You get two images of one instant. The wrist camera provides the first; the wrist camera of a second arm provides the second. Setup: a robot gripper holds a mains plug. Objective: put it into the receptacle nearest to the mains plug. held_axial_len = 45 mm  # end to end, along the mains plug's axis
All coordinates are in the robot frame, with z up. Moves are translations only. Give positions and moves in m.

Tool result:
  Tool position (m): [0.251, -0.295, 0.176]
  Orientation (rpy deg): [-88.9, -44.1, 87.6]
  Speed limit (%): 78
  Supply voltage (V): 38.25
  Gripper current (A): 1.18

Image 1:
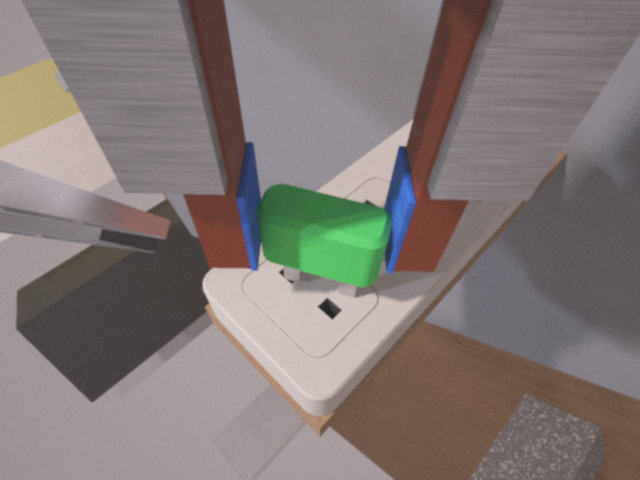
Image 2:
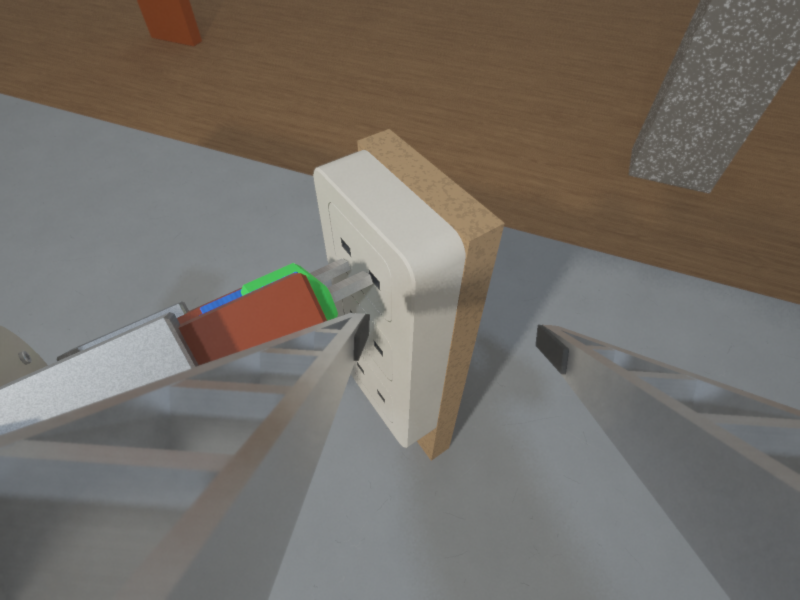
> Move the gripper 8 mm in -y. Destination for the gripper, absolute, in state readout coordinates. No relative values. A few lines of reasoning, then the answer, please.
Now at [0.251, -0.295, 0.176]
Move by [0.000, -0.008, 0.000]
x: 0.251 + 0.000 = 0.251
y: -0.295 - 0.008 = -0.303
z: 0.176 + 0.000 = 0.176
Answer: [0.251, -0.303, 0.176]

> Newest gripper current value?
1.18 A
